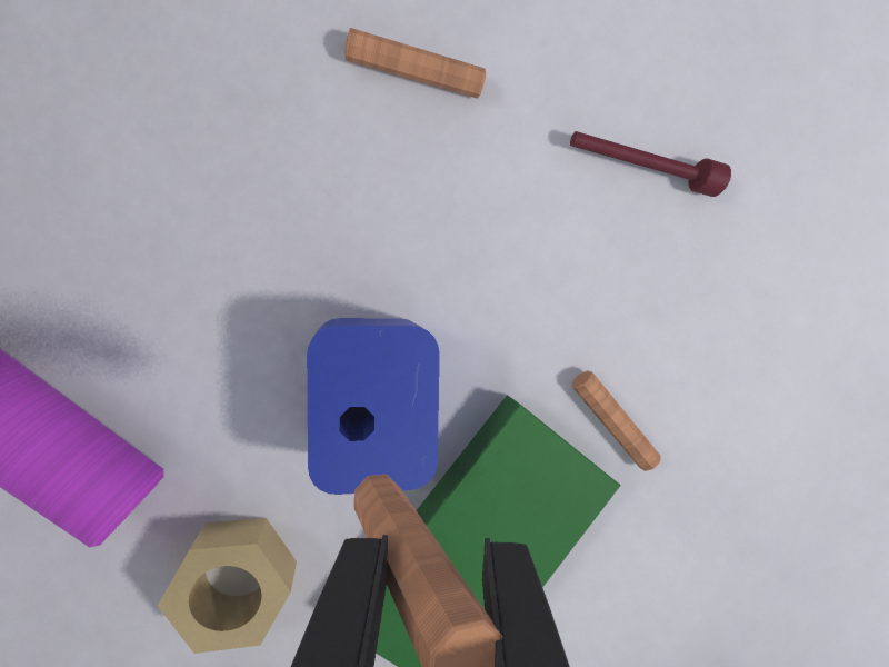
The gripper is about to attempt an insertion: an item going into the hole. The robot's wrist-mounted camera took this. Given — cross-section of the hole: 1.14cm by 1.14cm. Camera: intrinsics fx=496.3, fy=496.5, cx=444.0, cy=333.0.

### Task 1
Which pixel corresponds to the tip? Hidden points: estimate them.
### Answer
(376, 495)

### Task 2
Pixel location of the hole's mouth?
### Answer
(357, 424)

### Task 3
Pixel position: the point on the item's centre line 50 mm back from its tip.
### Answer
(464, 654)

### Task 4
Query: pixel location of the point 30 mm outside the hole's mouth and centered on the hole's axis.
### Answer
(358, 454)

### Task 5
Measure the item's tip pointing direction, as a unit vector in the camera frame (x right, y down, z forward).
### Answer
[-0.35, -0.10, 0.93]

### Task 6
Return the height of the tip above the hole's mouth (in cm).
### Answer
5.38 cm

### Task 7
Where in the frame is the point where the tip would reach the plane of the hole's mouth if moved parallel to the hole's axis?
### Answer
(368, 427)

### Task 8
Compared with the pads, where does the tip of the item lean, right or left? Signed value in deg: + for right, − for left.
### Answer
-21

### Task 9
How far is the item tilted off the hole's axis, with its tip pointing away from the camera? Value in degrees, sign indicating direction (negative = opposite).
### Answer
-1

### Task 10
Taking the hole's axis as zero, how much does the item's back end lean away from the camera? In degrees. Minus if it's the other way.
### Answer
1

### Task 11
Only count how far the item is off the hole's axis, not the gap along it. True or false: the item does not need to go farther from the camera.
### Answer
True

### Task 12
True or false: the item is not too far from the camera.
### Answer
False

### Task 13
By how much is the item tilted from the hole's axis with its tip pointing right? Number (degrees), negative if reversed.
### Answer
-10

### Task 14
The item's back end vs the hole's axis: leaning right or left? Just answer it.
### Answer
Right
